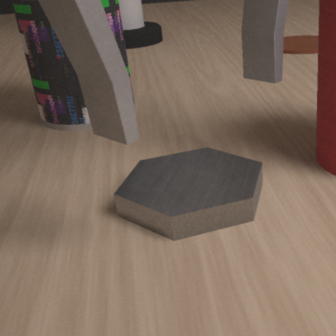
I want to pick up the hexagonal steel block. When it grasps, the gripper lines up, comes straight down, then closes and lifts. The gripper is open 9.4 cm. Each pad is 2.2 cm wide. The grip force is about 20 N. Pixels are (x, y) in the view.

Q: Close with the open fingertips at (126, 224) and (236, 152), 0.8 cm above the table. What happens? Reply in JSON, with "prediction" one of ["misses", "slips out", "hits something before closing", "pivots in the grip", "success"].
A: {"prediction": "success"}
